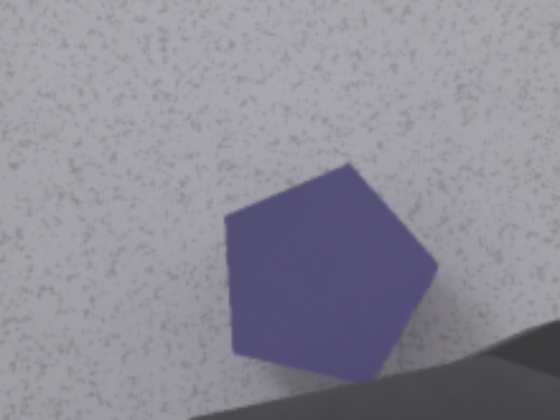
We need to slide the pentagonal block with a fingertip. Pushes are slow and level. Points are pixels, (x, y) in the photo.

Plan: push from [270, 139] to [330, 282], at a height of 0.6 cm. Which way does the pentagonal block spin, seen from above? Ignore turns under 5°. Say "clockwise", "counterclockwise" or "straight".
straight
